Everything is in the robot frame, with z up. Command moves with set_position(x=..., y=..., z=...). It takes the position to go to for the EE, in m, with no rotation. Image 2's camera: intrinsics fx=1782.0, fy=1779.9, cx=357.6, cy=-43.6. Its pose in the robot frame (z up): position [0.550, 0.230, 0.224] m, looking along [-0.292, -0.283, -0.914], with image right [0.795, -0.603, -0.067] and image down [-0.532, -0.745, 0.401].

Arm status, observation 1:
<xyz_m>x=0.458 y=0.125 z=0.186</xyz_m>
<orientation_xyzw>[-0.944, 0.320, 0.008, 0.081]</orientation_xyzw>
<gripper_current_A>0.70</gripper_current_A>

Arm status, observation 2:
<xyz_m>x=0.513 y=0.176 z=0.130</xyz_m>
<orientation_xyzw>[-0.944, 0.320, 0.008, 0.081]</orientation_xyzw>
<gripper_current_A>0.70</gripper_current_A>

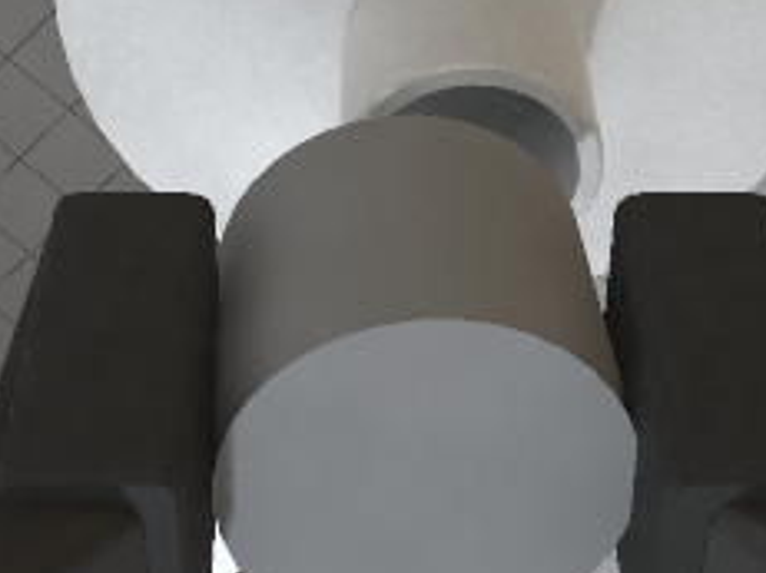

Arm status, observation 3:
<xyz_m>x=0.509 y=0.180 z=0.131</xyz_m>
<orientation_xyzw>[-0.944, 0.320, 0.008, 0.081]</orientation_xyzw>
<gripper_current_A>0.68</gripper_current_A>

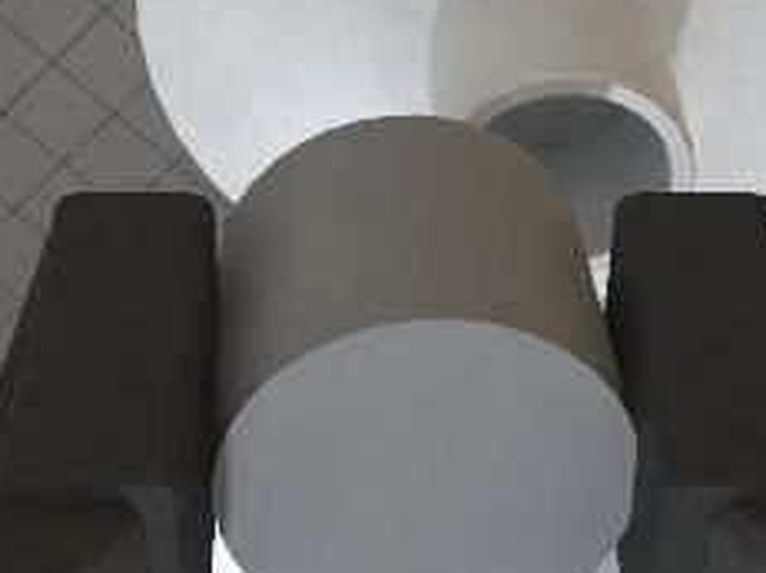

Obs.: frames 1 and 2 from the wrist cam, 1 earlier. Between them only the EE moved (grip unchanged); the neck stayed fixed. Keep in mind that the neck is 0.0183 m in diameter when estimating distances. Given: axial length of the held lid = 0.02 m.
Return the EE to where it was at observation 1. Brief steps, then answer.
Now at x=0.509 y=0.180 z=0.131
Move by x=-0.051 y=-0.055 z=0.055
x: 0.509 - 0.051 = 0.458
y: 0.180 - 0.055 = 0.125
z: 0.131 + 0.055 = 0.186
Final answer: set_position(x=0.458, y=0.125, z=0.186)
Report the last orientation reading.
[-0.944, 0.320, 0.008, 0.081]
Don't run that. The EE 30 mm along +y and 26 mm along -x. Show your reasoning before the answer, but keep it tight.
Now at x=0.509 y=0.180 z=0.131
Move by x=-0.026 y=0.030 z=0.000
x: 0.509 - 0.026 = 0.483
y: 0.180 + 0.030 = 0.210
z: 0.131 + 0.000 = 0.131
Final answer: set_position(x=0.483, y=0.210, z=0.131)
